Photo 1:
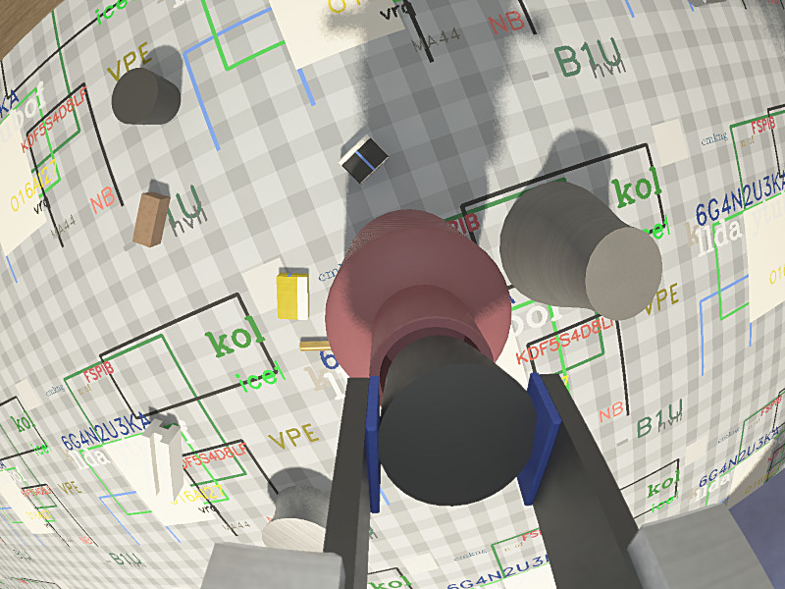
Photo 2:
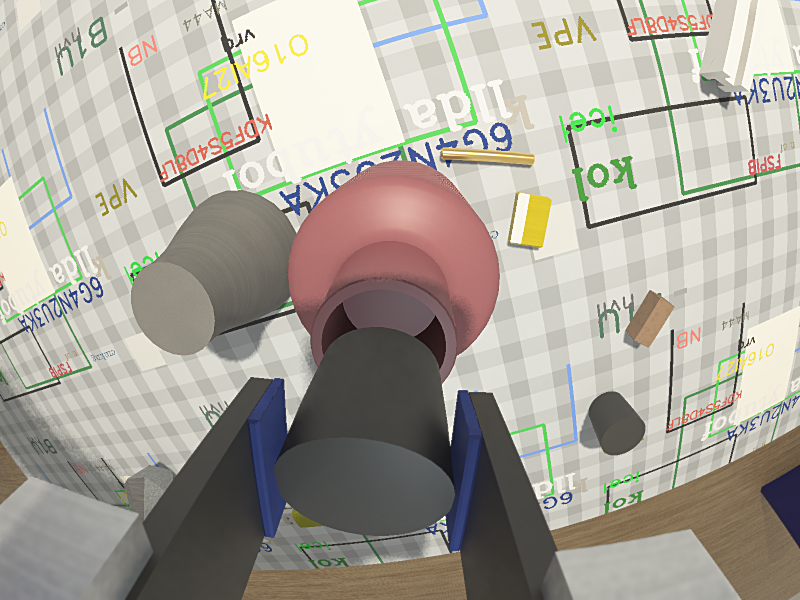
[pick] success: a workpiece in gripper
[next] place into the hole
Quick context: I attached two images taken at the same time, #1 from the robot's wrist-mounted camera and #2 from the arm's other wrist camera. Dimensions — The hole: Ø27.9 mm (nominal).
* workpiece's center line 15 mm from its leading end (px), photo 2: (372, 430)
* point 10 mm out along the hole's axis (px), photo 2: (379, 372)
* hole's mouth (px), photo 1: (433, 376)
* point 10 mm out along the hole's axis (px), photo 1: (437, 395)
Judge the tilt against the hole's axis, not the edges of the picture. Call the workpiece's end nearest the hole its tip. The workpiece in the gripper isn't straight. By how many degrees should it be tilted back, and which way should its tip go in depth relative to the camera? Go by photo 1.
8°, tip toward the camera
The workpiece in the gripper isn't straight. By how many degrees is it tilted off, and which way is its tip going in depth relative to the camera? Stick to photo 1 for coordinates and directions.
8°, tip away from the camera
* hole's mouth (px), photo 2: (383, 348)
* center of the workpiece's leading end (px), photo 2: (380, 375)
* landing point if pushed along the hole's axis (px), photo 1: (433, 369)
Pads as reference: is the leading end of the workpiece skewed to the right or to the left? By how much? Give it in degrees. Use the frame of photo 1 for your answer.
2° left
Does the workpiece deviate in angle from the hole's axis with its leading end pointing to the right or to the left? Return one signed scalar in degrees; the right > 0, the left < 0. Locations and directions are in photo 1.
-3
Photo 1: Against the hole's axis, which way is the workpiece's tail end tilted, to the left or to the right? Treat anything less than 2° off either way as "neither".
right
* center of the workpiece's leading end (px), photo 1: (436, 384)
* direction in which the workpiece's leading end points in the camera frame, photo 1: [-0.04, -0.14, 0.99]
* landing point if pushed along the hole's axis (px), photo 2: (382, 356)
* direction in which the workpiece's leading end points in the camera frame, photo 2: [0.06, -0.52, 0.85]
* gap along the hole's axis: 8.1 mm
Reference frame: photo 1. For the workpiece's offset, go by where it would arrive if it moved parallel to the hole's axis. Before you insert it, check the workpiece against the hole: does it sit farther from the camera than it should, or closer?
Closer
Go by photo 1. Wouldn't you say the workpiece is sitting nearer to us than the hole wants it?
Yes
